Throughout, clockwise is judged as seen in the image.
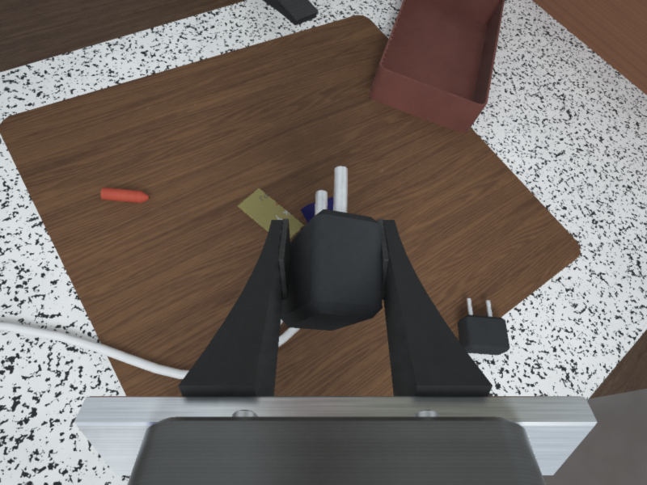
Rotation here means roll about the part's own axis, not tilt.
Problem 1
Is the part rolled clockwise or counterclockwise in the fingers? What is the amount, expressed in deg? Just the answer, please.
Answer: clockwise, 20°
